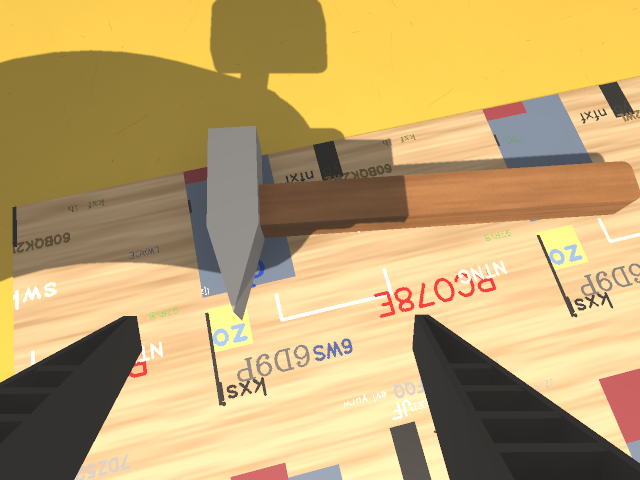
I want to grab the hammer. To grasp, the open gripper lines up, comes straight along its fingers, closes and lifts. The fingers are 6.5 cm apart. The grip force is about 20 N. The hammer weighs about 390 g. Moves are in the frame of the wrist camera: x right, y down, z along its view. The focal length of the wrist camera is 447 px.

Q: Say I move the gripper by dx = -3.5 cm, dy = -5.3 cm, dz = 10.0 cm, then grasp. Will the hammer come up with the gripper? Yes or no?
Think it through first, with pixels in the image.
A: Open fingertips: [150, 173] and [291, 172]
Their height above the table: 3.7 cm
Way in: clear.
Between the pads: nothing. They close 1.2 cm short of it.
Answer: No

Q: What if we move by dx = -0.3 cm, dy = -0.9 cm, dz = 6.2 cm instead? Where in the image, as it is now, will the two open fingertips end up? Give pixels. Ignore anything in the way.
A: [197, 275] and [371, 275]

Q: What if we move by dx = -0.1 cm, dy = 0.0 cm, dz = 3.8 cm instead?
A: [185, 308] and [387, 307]

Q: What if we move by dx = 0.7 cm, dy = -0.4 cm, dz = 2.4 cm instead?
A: [198, 300] and [421, 299]
